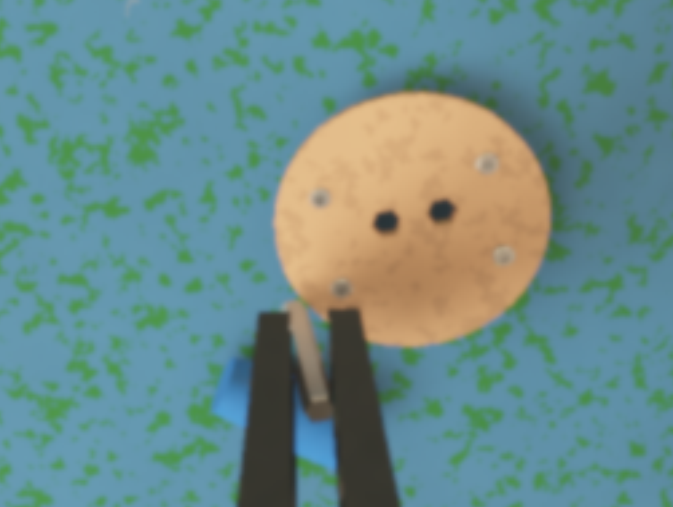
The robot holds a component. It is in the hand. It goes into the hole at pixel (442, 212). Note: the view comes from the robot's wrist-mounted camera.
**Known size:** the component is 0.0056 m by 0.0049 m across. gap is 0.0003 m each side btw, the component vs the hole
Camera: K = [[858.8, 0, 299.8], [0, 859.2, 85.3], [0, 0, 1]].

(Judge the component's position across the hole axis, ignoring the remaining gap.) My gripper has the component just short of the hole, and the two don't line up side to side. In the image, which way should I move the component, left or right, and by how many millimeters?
Right, 31.6 mm
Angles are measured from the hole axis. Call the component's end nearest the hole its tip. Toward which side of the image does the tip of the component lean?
Left
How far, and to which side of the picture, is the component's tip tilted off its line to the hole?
9° to the left
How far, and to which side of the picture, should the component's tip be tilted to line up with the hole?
9° to the right
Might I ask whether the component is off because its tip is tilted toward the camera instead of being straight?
Yes
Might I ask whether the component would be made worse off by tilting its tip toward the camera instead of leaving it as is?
Yes
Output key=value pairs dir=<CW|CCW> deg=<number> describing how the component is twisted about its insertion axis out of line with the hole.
dir=CW deg=10
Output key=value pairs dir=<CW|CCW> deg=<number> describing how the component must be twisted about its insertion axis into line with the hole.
dir=CCW deg=10
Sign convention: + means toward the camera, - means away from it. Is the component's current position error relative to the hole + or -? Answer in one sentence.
The error is -.
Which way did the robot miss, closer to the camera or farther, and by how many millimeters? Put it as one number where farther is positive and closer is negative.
+15.4 mm
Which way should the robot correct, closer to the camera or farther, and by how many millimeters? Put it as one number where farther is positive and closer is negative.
-15.4 mm
